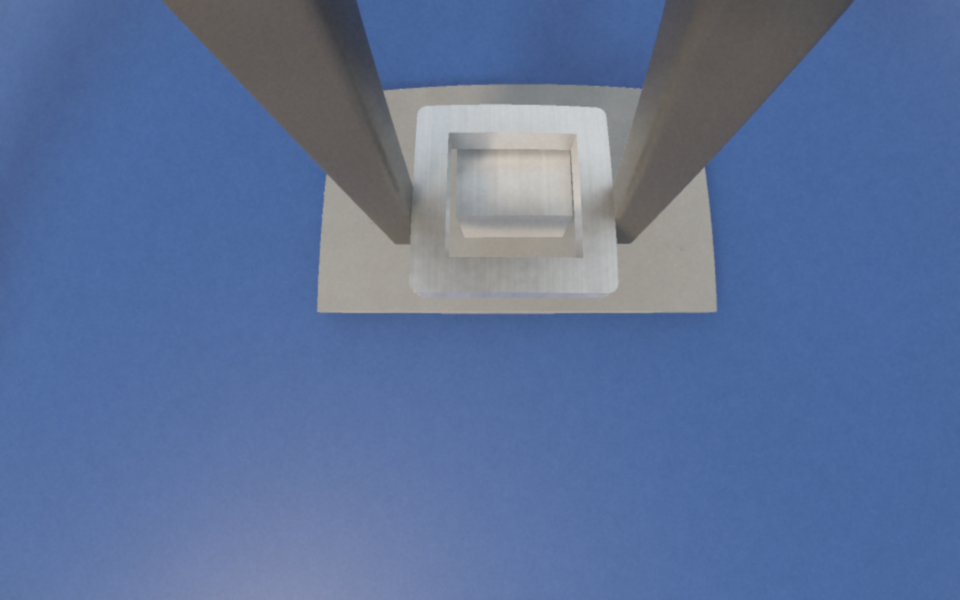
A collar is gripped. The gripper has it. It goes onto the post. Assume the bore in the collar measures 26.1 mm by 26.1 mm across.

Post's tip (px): [513, 161]
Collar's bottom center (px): [512, 204]
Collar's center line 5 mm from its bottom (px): [513, 196]
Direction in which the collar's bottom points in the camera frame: [0.02, 0.13, 0.99]
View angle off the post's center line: 23°
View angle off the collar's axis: 19°
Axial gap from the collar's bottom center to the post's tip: 2.5 mm
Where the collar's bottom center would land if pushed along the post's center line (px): [512, 208]

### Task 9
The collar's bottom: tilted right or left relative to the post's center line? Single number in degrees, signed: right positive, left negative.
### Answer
-2

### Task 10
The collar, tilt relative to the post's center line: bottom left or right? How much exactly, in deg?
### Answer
2° left

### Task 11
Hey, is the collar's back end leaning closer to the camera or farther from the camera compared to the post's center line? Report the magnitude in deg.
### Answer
2° farther

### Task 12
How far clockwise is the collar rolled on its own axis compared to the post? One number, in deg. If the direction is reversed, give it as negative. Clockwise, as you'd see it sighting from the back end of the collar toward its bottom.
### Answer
0

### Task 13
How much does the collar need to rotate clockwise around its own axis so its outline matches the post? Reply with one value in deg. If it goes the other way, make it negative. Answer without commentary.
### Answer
0

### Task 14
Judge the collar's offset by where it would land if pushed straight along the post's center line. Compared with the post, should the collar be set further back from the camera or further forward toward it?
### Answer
Further back

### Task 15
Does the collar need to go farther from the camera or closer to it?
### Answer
Farther from the camera, by 10.9 mm.
